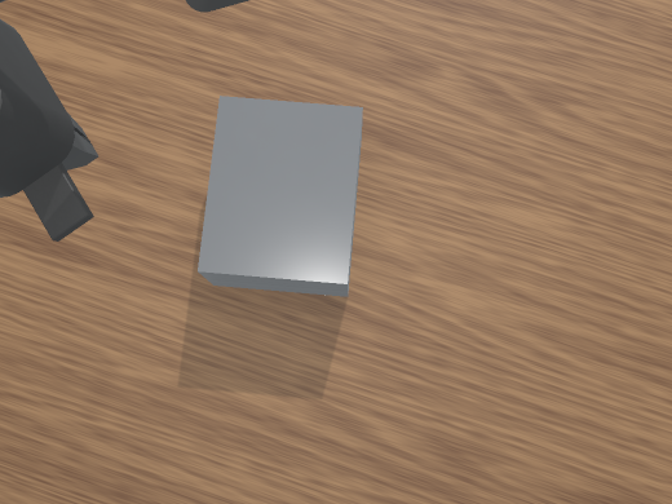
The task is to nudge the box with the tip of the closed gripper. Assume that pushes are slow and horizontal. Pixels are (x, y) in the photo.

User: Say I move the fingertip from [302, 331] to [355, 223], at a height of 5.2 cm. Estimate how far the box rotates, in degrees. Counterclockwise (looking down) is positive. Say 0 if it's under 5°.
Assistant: 32
